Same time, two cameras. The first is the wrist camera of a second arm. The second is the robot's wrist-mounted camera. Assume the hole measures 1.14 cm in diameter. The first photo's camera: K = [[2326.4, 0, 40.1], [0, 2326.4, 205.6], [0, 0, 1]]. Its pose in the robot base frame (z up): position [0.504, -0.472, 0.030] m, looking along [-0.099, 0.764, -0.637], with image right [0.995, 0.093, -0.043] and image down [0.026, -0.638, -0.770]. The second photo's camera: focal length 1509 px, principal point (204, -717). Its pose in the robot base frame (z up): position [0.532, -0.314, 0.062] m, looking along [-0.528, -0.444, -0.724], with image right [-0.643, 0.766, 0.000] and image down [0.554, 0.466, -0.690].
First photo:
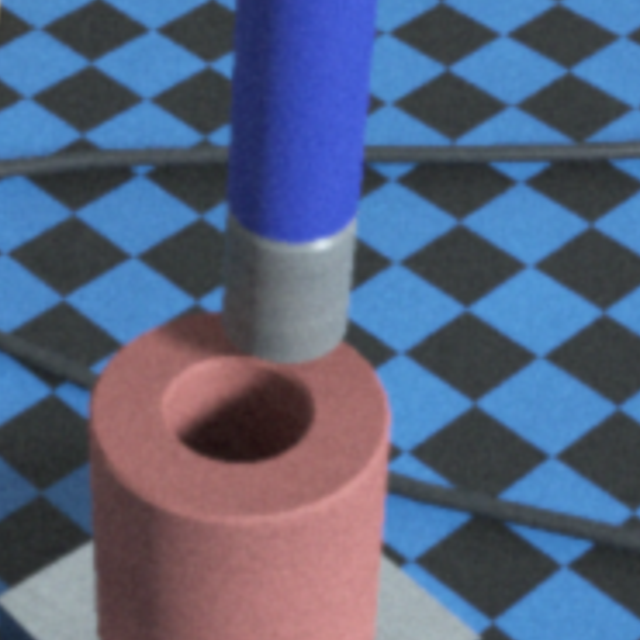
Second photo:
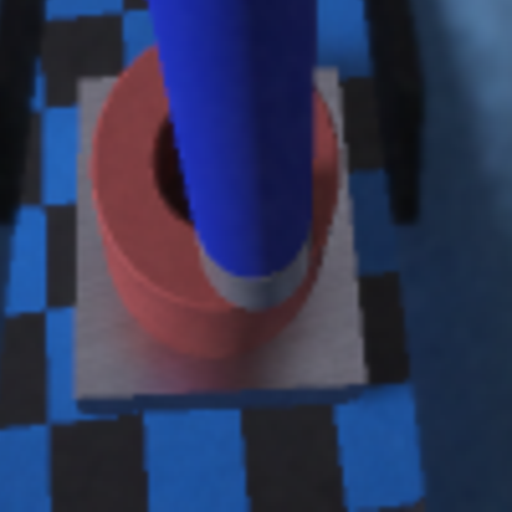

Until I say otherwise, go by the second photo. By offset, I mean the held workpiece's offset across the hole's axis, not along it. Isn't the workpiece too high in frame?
No
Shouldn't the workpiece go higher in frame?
Yes
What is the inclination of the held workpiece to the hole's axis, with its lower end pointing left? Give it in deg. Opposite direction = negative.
-3
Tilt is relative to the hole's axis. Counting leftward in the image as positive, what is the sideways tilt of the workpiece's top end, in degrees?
3°
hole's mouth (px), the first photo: (238, 408)
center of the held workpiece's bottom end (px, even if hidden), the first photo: (283, 327)
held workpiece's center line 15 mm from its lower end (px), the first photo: (293, 189)
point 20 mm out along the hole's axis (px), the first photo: (241, 216)
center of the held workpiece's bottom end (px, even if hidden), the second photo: (255, 246)
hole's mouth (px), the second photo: (215, 159)
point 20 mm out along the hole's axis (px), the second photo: (216, 96)
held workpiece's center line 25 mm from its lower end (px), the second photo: (249, 174)
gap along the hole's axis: 2 mm
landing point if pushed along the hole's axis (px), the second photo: (255, 250)
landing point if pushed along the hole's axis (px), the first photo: (282, 344)
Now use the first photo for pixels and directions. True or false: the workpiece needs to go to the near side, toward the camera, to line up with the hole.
True
